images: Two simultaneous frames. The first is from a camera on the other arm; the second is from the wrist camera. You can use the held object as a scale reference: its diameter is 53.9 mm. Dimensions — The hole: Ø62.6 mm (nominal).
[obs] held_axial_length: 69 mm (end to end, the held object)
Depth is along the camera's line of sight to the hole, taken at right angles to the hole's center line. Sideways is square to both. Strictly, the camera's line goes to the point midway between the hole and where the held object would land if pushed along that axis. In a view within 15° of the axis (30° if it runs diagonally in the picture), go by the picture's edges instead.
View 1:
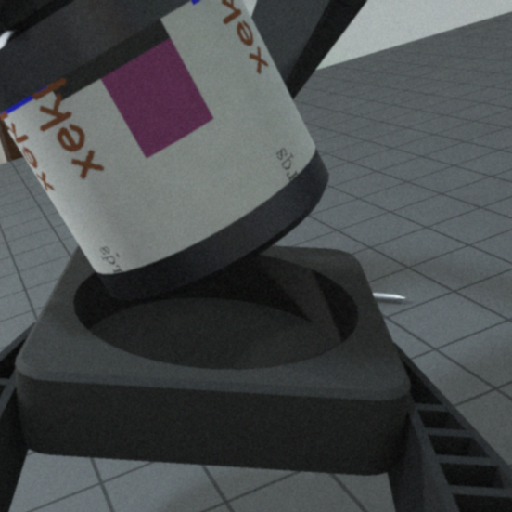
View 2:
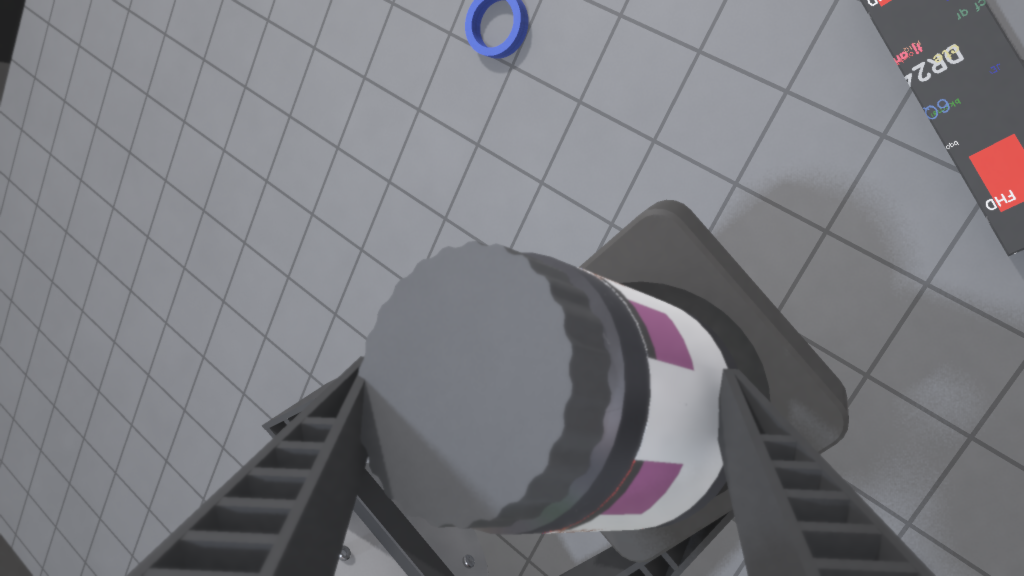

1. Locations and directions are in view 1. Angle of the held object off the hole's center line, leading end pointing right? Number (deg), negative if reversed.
31

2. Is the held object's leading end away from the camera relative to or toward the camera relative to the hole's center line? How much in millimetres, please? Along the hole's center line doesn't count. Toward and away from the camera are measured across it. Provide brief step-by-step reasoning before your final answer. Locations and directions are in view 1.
View 1: leading end at (219, 236), hole at (215, 299)
View 2: leading end at (643, 413), hole at (644, 398)
Let g be the gap along the axis, d the offset away from view 1's camera, and s the offset to the right in view 1
s ≈ 0.3 mm
In view 1 it looks 13.7 mm out along the axis: 0.91 g + 0.41 d = 13.7
In view 2 it looks 3.3 mm out along the axis: 0.41 g - 0.84 d + 0.35 s = 3.3
Solving: g = 13.7 mm, d = 2.9 mm
Final answer: Away, 2.9 mm

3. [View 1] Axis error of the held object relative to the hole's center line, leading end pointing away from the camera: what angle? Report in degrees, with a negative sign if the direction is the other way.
-1

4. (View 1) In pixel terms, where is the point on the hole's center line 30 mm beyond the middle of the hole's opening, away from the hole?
(222, 167)

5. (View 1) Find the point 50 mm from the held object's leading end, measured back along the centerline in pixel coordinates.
(102, 26)

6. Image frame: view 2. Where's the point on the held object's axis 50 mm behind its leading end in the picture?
(518, 391)

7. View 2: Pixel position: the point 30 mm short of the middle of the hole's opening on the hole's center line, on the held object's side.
(618, 446)

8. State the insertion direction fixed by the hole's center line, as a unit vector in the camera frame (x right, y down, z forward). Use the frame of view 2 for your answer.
[0.34, -0.24, 0.91]

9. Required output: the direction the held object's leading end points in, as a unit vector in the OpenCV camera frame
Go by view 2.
[0.61, 0.20, 0.76]

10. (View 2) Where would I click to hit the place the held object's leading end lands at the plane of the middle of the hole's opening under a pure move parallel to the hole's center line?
(653, 393)

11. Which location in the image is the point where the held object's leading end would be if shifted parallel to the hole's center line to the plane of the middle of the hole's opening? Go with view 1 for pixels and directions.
(216, 294)

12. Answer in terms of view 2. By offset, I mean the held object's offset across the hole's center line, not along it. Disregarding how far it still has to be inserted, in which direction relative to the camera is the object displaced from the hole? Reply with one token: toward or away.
toward
